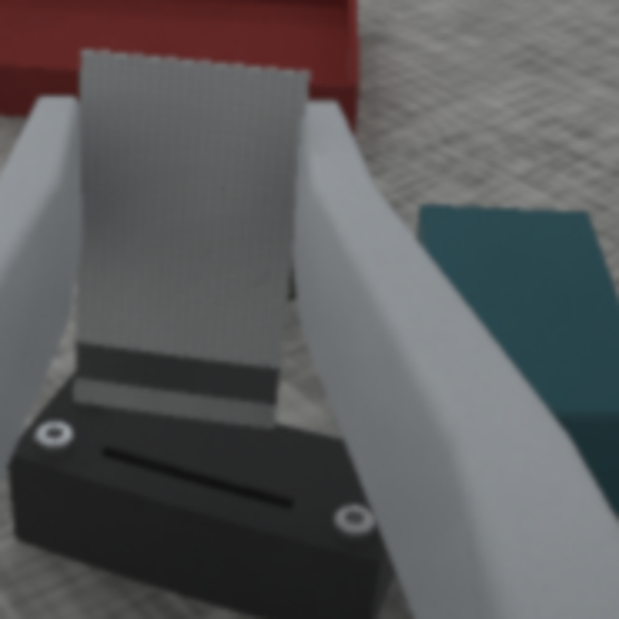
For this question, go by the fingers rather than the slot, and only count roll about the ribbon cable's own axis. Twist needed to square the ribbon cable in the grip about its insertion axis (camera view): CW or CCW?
CCW
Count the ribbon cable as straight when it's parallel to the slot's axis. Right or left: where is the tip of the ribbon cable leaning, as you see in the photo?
left
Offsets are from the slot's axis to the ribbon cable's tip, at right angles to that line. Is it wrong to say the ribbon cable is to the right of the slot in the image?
Yes
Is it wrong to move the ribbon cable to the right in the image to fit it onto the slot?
No
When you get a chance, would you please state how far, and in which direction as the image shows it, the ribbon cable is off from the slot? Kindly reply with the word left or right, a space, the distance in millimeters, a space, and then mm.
left 3.4 mm
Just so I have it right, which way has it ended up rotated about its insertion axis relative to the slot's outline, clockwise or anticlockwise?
Anticlockwise
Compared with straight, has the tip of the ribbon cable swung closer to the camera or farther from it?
closer
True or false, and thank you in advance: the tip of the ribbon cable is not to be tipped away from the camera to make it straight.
False
